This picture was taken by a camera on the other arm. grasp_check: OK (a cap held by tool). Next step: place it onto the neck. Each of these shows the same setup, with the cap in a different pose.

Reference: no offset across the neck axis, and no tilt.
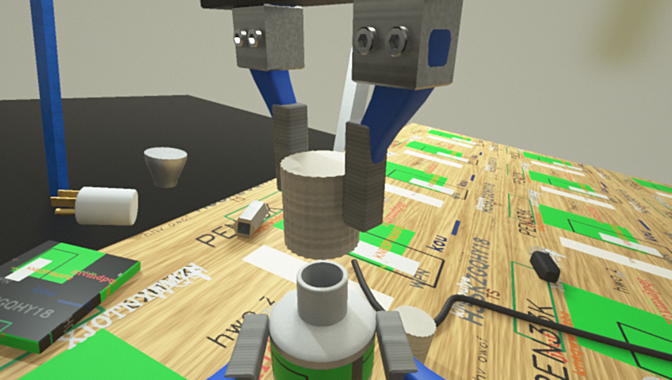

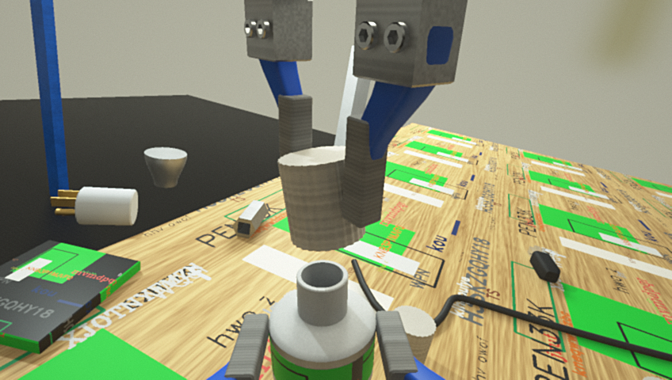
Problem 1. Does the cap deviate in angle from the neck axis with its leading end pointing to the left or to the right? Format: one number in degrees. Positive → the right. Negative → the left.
7
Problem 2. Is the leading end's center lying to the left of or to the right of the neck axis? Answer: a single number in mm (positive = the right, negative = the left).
2.0
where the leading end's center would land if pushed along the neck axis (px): [328, 273]

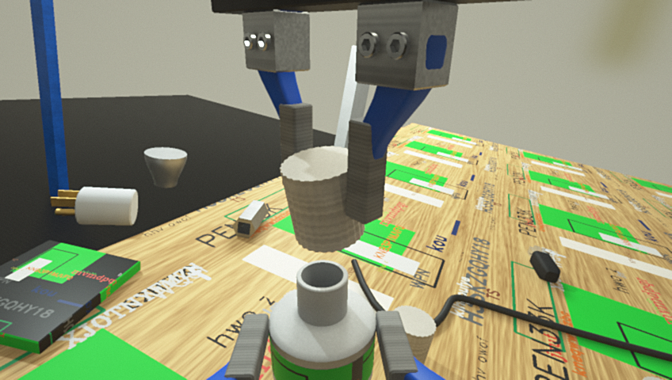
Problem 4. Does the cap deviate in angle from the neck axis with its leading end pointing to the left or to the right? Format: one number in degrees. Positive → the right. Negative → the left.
8
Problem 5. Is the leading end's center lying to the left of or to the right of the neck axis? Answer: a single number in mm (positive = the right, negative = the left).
2.6
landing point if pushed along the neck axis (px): [329, 261]

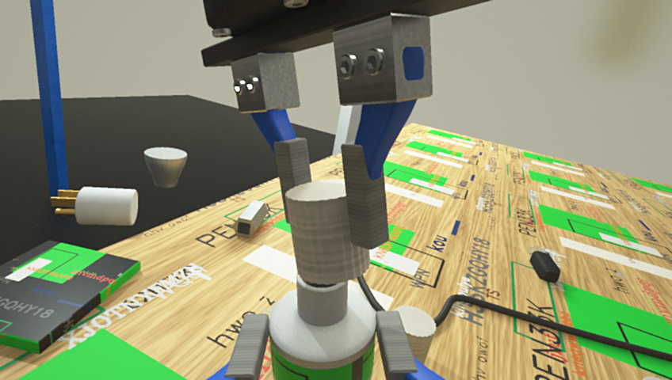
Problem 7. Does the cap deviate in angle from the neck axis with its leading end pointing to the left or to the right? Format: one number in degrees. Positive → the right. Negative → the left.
7
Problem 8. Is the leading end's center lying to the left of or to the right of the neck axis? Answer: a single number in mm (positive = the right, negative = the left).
3.7
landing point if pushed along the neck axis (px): [333, 278]

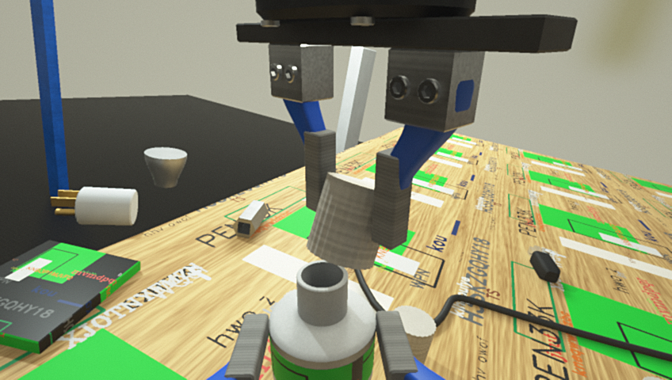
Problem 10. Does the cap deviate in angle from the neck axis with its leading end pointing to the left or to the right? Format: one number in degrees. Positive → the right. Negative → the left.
-16
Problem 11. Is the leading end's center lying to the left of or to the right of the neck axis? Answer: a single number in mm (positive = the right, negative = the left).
5.8
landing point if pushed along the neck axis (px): [339, 266]

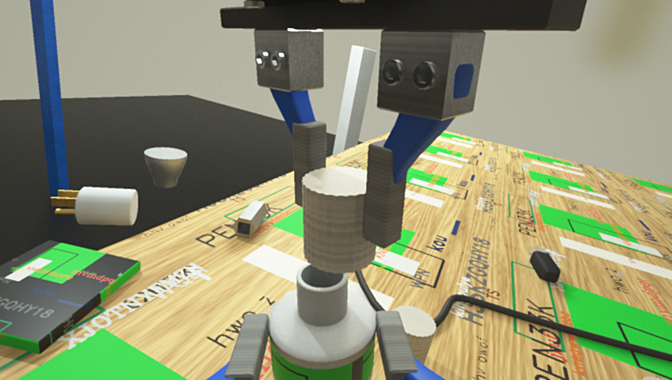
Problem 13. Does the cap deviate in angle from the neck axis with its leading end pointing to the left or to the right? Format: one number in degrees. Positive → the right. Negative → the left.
0
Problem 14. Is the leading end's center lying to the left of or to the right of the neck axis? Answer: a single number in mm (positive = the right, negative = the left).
5.6
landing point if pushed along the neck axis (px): [339, 270]

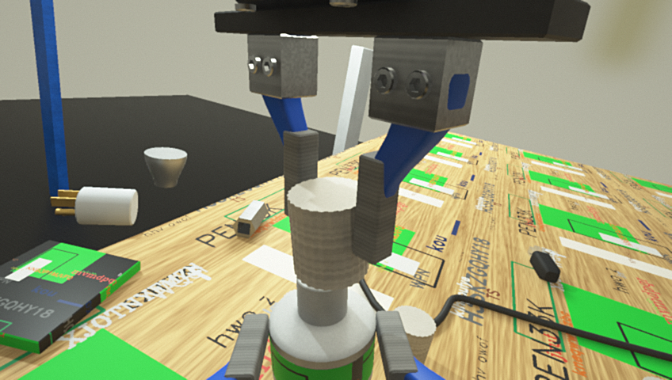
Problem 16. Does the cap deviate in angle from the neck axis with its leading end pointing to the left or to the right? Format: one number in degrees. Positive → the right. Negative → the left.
2
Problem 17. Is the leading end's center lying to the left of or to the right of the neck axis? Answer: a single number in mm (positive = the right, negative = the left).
2.9
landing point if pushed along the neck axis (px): [331, 280]
